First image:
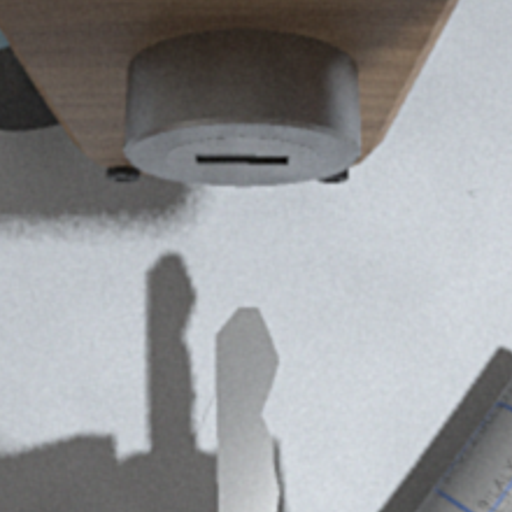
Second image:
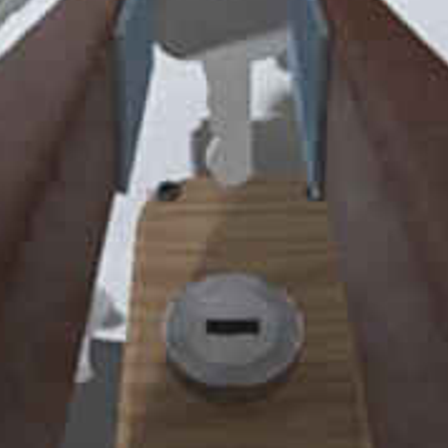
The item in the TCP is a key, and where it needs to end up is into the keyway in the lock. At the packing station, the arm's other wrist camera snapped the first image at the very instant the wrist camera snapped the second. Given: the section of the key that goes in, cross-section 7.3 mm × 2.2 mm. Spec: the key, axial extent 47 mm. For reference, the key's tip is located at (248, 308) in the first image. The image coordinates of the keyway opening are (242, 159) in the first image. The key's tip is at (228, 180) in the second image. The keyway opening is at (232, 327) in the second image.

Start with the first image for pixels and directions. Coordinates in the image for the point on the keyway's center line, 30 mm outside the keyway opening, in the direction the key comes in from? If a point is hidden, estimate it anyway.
(242, 510)
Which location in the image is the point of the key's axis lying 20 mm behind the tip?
(252, 492)
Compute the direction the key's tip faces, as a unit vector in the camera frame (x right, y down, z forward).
[-0.03, -0.98, 0.18]
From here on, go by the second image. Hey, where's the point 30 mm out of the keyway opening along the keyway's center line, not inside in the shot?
(233, 217)
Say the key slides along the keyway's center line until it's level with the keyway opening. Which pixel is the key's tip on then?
(228, 219)
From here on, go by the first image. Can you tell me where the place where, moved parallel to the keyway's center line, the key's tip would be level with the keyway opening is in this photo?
(248, 210)
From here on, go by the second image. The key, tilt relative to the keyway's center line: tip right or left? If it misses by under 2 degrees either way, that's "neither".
neither
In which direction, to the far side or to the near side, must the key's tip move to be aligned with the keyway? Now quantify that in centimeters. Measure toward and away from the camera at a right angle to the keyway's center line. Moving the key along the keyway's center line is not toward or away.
near side, 2.08 cm
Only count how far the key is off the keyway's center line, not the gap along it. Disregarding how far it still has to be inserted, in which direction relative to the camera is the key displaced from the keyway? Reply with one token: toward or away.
away
